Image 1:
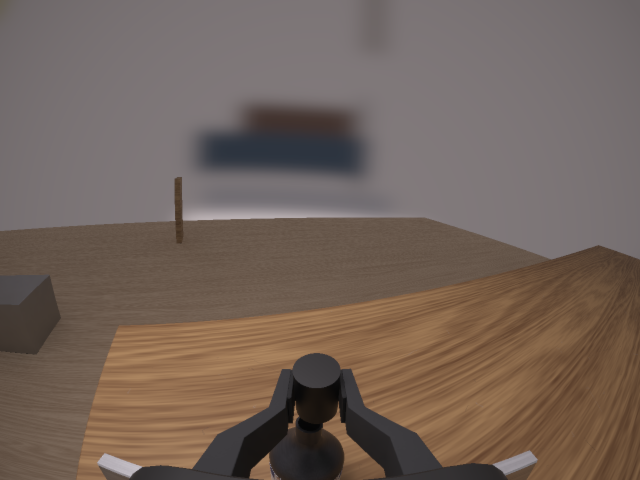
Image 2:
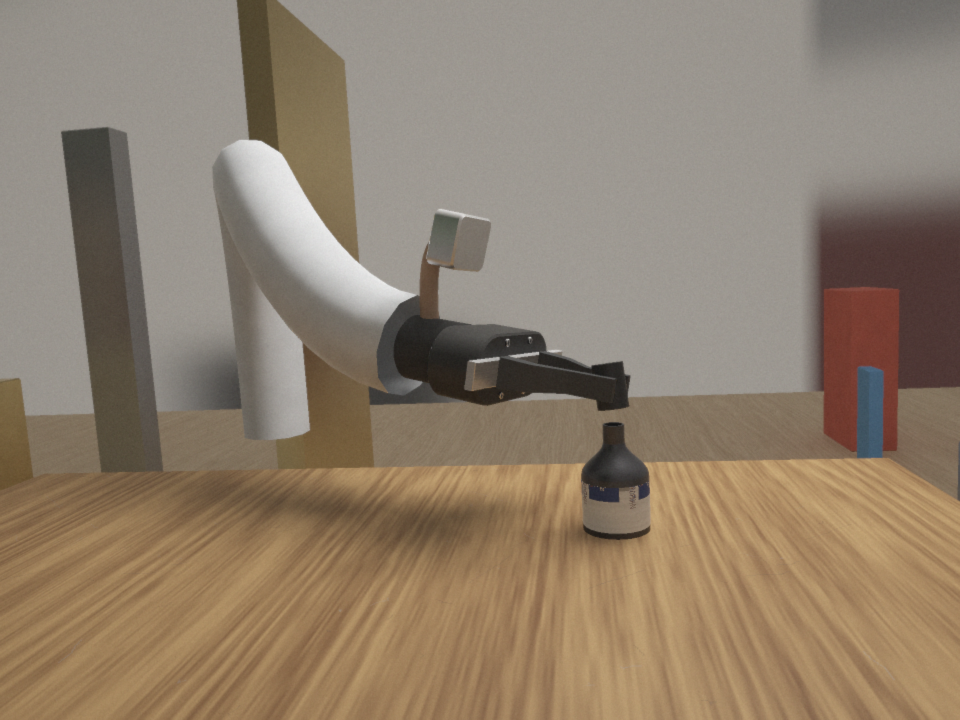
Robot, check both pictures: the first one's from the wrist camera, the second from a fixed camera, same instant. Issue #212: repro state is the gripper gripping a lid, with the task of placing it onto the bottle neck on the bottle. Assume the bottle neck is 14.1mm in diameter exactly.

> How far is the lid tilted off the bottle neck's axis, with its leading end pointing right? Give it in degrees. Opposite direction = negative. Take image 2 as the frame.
6

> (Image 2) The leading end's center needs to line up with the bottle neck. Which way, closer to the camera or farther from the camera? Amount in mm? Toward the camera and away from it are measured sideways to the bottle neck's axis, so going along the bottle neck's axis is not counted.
3.5 mm farther

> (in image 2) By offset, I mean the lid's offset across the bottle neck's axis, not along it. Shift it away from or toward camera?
Away

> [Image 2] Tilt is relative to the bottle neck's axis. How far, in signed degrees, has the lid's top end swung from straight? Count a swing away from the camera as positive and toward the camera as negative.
+6°

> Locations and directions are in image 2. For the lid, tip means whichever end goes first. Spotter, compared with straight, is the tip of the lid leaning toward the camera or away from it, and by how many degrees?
Toward the camera, 6°
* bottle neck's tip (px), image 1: [309, 422]
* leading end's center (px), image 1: [316, 407]
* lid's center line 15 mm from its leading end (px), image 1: [316, 389]
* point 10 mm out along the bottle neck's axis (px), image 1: [310, 410]
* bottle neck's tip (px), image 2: [613, 424]
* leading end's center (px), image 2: [613, 408]
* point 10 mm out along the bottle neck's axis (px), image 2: [612, 408]
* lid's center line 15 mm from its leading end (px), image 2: [610, 385]
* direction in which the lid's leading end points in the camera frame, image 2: [0.14, 0.99, -0.01]
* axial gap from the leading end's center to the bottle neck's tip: 10.9 mm
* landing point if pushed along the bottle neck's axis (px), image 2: [614, 425]
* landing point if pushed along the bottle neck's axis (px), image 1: [315, 420]

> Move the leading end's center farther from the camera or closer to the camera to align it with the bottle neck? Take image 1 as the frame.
closer

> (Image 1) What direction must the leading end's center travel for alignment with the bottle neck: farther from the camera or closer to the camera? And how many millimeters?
1.8 mm closer

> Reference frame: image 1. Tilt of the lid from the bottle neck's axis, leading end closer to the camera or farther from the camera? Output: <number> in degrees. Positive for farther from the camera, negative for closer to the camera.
8

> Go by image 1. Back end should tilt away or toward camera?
away
